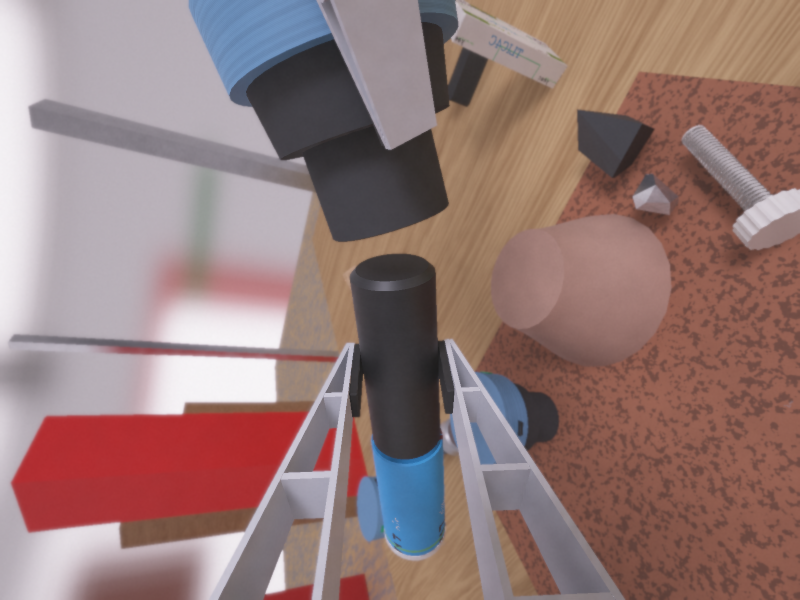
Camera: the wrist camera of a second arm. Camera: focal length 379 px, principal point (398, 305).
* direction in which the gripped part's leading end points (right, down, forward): [0.28, 0.89, 0.36]
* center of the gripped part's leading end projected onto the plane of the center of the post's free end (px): (394, 266)
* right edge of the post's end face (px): (428, 263)
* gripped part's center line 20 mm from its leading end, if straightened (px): (383, 143)

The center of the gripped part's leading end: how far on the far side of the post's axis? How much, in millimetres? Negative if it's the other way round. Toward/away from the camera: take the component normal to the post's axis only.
-1

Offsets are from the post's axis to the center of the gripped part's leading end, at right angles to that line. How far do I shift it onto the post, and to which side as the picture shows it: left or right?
1 mm to the left

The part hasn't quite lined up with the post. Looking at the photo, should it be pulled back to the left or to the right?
It should be pulled back to the left.
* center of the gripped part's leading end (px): (390, 221)
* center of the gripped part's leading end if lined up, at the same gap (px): (387, 220)
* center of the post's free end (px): (391, 266)

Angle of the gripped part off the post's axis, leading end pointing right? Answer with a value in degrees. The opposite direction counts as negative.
+12

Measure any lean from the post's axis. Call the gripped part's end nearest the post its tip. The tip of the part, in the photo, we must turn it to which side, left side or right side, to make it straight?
left

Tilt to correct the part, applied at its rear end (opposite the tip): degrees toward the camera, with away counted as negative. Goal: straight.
6°
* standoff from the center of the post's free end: 14 mm
